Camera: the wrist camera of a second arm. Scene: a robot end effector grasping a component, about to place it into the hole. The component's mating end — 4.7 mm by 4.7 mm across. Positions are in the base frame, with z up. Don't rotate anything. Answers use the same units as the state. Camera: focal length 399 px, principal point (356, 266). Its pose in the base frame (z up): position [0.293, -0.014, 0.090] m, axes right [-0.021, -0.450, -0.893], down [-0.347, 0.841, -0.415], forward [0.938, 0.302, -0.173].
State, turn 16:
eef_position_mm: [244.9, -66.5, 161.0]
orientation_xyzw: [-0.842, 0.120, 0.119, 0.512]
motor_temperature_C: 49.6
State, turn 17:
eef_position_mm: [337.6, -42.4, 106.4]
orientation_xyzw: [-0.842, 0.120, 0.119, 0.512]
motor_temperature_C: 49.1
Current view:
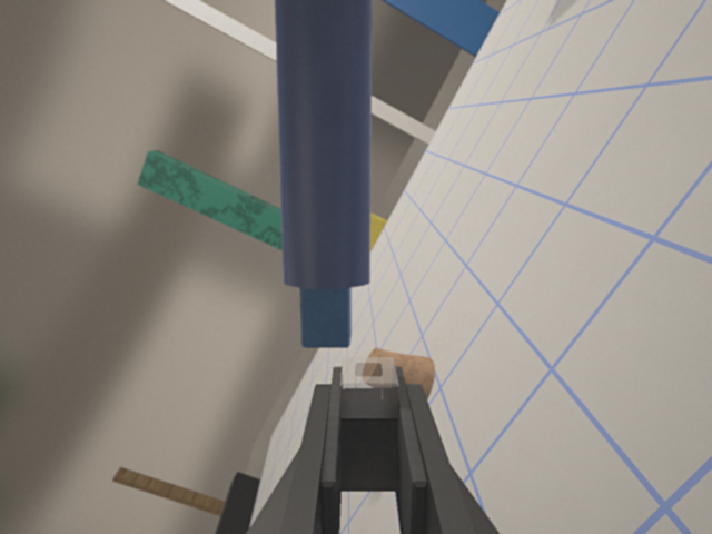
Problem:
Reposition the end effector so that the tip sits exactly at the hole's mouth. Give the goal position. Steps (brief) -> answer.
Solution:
Now at [337.6, -42.4, 106.4]
Move by [29.0, 18.5, -15.8]
x: 337.6 + 29.0 = 366.6
y: -42.4 + 18.5 = -23.9
z: 106.4 - 15.8 = 90.6
So: [366.6, -23.9, 90.6]

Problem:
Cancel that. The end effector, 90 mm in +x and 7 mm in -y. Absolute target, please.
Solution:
[427.6, -49.4, 106.4]

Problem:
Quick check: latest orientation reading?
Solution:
[-0.842, 0.120, 0.119, 0.512]

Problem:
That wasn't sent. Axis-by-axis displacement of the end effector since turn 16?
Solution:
[92.7, 24.1, -54.6]
